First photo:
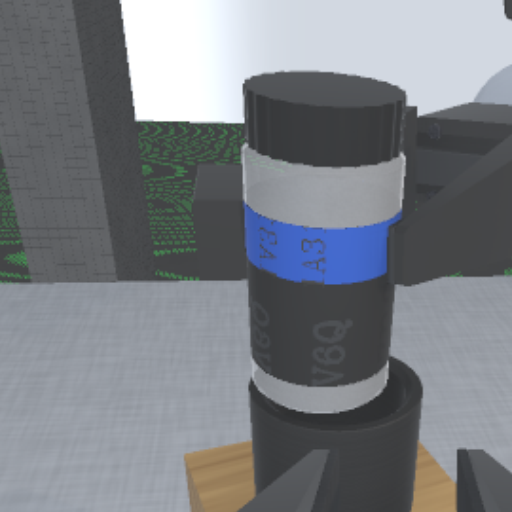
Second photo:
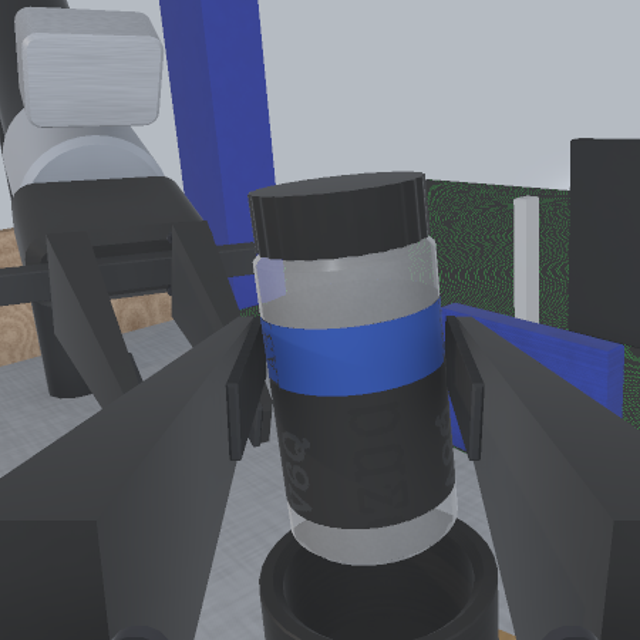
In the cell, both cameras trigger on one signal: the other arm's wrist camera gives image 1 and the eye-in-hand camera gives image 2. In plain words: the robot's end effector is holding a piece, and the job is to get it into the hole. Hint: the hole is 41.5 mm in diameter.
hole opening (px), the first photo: (336, 383)
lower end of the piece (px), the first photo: (320, 378)
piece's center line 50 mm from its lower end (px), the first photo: (323, 205)
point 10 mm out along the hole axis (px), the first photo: (337, 353)
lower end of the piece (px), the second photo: (374, 519)
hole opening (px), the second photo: (377, 566)
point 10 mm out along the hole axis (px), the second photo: (374, 526)
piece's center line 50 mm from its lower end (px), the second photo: (350, 308)
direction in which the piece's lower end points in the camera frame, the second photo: [0.11, 0.97, 0.23]
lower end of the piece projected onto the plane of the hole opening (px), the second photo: (376, 541)
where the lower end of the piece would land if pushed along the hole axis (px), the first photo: (320, 396)
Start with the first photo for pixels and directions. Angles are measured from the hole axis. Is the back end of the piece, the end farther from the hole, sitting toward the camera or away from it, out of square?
Toward the camera
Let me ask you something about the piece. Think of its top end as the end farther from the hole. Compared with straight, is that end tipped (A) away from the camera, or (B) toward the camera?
B
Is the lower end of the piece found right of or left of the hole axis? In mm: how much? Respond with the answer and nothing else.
left, 4.7 mm
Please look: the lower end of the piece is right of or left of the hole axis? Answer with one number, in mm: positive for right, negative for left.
-4.7
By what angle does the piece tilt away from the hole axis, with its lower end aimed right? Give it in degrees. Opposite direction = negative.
-1
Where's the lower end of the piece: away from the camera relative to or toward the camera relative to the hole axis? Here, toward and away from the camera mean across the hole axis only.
toward
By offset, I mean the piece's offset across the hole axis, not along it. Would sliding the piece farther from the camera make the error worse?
No
